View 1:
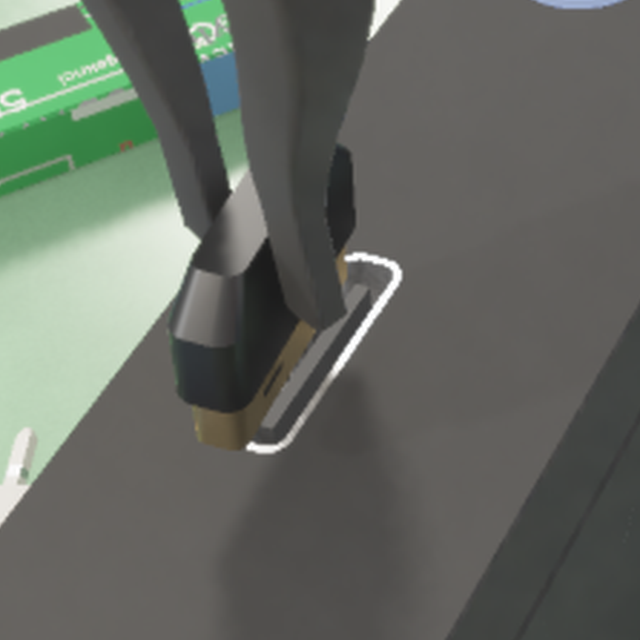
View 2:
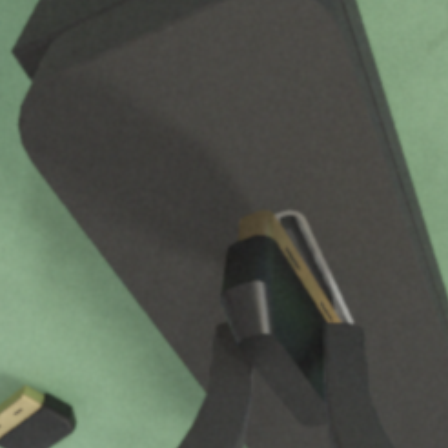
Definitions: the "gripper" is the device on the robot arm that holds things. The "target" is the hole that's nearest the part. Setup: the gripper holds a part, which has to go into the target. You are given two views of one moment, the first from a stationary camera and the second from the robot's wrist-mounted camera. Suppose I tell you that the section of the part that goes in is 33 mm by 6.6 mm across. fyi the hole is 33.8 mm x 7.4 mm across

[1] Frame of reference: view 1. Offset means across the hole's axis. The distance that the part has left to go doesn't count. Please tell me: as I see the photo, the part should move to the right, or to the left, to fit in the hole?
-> To the right

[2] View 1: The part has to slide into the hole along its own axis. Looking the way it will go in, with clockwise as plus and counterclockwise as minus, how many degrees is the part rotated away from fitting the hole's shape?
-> -4.5°

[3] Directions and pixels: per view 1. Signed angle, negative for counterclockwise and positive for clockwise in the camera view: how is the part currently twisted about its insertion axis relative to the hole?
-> -4.5°

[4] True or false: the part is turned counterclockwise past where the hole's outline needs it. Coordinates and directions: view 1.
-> True

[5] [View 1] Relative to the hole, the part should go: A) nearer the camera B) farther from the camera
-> B

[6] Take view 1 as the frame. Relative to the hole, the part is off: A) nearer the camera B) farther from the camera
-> A

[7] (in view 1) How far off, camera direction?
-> 7.0 mm too close to the camera.

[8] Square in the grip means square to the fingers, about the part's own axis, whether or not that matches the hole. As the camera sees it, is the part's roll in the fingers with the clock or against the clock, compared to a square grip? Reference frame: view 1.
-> against the clock

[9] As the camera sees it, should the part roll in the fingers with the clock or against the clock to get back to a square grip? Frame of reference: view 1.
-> with the clock

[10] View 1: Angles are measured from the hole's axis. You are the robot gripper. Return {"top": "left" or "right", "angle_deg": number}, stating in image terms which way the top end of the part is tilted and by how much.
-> {"top": "right", "angle_deg": 3.7}

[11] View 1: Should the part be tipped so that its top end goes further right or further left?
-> left
